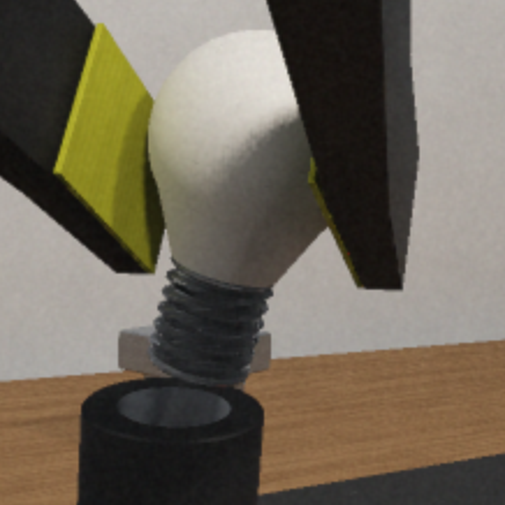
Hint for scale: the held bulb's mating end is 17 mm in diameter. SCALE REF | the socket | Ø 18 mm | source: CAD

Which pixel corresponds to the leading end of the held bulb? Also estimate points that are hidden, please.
(197, 365)
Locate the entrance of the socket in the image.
(174, 406)
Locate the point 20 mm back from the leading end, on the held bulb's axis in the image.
(229, 247)
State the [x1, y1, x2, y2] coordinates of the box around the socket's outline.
[117, 387, 230, 427]
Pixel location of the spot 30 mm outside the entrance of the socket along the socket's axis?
(184, 222)
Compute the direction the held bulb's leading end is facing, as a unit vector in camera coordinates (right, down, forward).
[-0.28, 0.93, 0.21]
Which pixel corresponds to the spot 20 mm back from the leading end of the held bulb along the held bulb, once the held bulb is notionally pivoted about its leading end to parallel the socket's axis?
(204, 242)
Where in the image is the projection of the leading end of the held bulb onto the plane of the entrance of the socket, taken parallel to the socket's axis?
(194, 409)
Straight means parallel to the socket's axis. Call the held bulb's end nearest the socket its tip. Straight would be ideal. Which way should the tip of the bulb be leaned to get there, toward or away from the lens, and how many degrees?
Toward the lens, 4°
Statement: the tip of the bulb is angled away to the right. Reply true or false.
false
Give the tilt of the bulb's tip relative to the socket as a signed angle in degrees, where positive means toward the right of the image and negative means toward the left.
-11°
